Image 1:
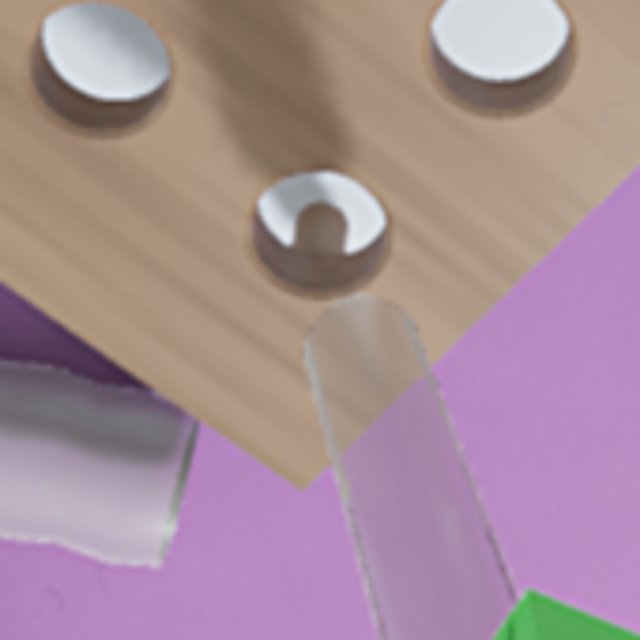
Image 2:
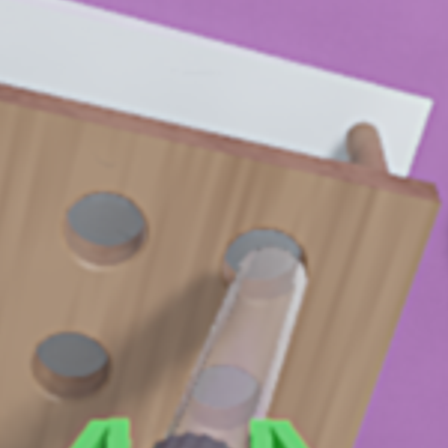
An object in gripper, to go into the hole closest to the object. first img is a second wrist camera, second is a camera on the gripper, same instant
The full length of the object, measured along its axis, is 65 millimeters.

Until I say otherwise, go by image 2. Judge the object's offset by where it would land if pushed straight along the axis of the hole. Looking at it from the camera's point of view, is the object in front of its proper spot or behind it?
front

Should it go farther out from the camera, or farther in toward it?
Farther out from the camera, 4.3 mm.

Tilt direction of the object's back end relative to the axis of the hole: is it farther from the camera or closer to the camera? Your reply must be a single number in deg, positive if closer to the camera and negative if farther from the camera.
9.9

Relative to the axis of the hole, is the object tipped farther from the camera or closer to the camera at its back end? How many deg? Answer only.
Closer, 9.9 degrees

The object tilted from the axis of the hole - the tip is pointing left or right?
Right

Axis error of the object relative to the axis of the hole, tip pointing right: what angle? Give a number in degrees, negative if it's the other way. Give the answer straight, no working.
8.7

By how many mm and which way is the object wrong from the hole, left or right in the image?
0.9 mm right

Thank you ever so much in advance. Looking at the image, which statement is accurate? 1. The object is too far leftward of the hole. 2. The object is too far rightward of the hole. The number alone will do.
2
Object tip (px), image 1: (359,343)
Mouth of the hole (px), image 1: (318,236)
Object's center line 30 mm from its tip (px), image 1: (439,588)
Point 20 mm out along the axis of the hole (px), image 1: (292,387)
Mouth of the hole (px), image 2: (263,267)
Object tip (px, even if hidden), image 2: (272,277)
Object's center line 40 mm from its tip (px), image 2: (219,416)
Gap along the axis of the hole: 10.7 mm
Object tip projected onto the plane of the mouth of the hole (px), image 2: (268,235)
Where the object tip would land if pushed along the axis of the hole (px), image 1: (369,265)

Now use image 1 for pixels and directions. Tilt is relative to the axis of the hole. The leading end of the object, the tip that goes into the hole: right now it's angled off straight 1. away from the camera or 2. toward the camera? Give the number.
1

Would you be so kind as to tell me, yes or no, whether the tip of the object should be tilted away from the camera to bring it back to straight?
No
